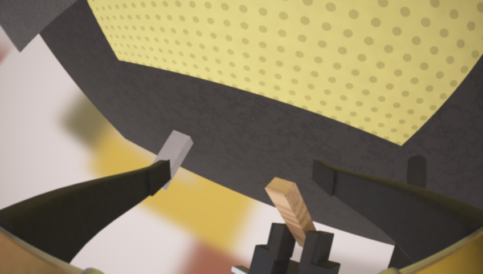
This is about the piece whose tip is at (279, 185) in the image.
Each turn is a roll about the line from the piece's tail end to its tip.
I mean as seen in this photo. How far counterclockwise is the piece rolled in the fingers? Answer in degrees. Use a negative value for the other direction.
-11
